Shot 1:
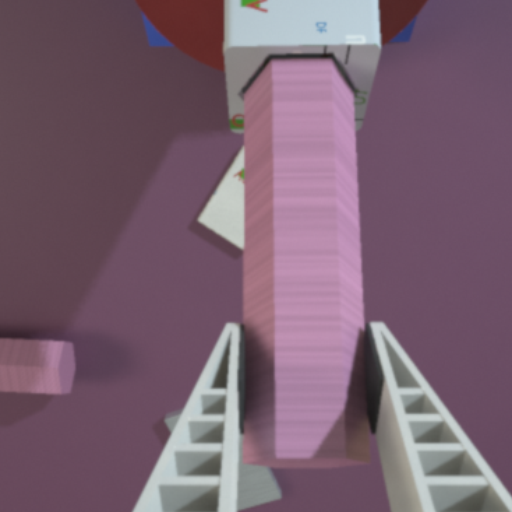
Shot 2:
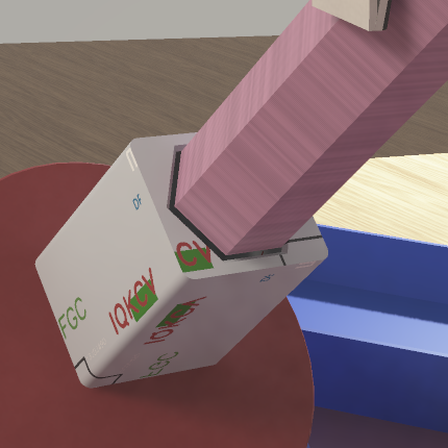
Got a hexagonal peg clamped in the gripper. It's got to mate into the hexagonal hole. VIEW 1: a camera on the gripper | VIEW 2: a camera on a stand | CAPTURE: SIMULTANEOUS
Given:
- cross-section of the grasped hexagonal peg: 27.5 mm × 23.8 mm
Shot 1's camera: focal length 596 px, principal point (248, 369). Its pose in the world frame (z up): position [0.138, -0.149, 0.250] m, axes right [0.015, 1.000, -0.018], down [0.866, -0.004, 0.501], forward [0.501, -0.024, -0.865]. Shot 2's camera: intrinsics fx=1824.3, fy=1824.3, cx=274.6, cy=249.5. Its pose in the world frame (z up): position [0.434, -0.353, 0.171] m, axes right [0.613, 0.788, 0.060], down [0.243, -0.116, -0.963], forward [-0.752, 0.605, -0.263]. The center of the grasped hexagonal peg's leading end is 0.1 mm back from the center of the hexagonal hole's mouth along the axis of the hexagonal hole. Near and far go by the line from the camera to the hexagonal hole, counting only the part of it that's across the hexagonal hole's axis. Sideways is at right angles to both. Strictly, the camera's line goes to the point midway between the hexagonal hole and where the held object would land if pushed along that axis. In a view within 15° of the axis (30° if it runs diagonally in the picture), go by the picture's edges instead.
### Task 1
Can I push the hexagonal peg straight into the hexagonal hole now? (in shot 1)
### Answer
Yes. It's lined up and straight, so slide it straight in.
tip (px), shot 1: (298, 93)
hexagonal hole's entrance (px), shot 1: (298, 93)
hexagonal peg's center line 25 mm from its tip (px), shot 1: (300, 183)
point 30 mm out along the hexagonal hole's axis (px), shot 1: (301, 201)
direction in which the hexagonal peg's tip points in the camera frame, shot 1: [0.00, -0.97, 0.24]
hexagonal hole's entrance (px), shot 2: (230, 199)
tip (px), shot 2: (231, 199)
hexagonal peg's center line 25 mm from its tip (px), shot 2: (293, 131)
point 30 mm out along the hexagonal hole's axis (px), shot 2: (306, 117)
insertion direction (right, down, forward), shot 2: [-0.48, 0.49, 0.73]
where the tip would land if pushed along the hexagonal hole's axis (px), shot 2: (231, 199)
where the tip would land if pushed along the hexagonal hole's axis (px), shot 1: (298, 93)
